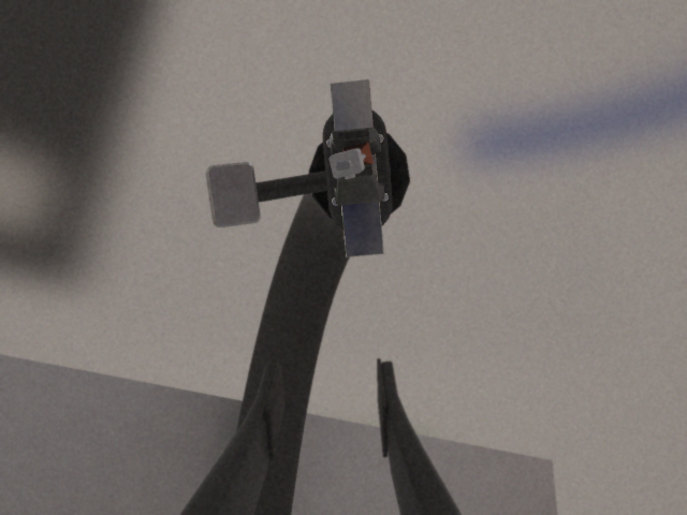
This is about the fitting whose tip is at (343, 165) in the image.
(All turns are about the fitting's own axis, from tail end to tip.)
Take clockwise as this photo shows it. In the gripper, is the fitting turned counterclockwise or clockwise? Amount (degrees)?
Counterclockwise, 8.1 degrees
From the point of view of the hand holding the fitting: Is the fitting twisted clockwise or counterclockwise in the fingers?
Clockwise
